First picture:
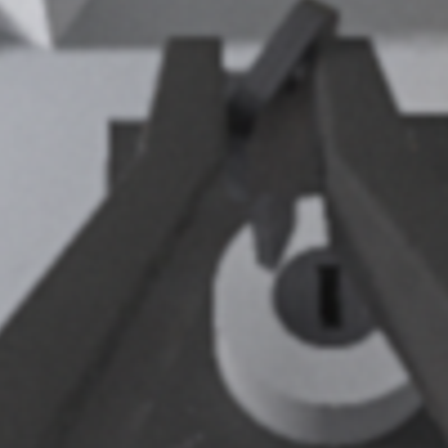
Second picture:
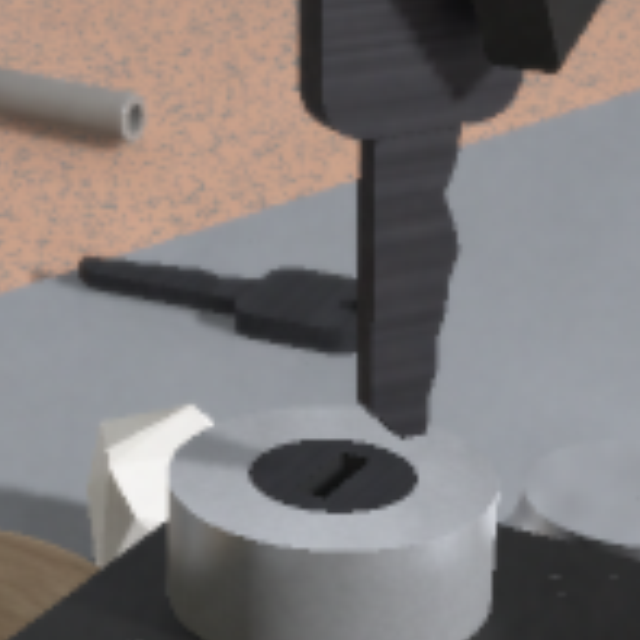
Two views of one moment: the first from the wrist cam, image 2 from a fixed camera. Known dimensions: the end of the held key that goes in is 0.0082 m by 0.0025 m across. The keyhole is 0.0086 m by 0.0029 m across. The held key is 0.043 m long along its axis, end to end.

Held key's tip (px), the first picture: (269, 261)
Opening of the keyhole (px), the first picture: (330, 296)
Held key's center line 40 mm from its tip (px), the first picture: (281, 67)
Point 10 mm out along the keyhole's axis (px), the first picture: (331, 254)
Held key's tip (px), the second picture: (406, 431)
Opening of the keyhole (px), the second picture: (333, 475)
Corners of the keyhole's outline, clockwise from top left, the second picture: (294, 490), (341, 452), (371, 460), (325, 498)
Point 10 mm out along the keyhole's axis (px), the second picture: (336, 363)
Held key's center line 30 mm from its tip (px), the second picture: (413, 56)
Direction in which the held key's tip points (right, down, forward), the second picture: [-0.04, 0.85, 0.53]
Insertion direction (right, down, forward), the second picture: [-0.06, 0.82, 0.56]
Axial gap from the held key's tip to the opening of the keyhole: 6.3 mm
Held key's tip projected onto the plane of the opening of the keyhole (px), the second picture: (403, 501)
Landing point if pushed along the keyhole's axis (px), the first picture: (269, 287)
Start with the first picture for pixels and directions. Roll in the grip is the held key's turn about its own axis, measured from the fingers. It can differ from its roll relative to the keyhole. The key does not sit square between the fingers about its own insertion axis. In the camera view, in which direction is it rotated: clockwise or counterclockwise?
Clockwise
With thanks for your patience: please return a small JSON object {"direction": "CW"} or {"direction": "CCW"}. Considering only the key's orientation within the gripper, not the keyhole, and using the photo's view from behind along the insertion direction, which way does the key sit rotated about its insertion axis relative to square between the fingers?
{"direction": "CW"}
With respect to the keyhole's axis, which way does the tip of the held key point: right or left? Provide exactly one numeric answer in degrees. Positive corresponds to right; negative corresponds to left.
-2
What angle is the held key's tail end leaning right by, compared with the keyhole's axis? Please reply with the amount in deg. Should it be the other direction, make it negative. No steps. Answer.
2
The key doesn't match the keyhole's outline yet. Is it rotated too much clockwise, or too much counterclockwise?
It's rotated too much clockwise.
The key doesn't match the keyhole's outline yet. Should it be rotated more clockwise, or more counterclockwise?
It should be rotated more counterclockwise.
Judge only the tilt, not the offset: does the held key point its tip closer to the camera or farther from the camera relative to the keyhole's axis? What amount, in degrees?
Farther, 1°
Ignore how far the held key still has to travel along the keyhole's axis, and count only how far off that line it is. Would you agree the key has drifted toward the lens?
No
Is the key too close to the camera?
No.
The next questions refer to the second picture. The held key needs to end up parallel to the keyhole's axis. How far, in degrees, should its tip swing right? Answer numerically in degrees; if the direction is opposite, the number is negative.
-1
